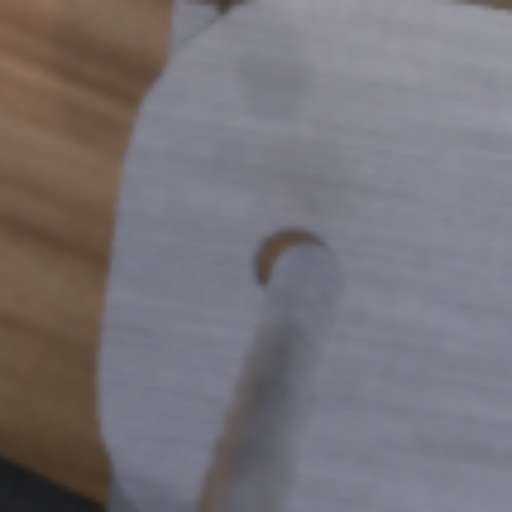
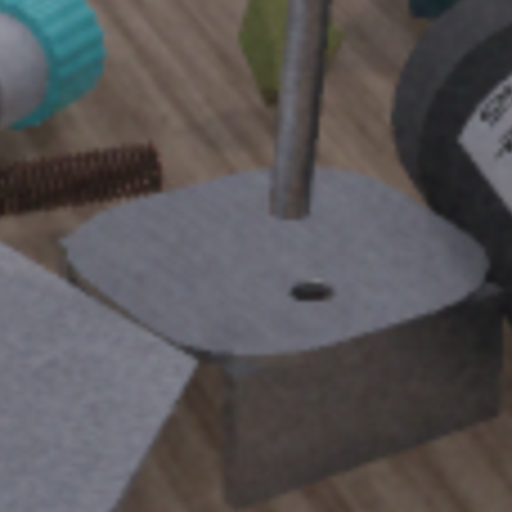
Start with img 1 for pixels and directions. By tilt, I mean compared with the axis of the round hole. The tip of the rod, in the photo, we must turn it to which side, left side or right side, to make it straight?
left
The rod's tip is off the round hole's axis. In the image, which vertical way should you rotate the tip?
Down
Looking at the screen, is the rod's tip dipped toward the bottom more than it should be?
No
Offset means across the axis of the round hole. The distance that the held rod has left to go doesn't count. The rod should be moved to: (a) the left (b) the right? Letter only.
a
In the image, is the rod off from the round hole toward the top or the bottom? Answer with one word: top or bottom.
top
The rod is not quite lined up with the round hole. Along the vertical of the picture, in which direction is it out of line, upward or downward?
Upward
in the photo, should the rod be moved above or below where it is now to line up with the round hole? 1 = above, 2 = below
2
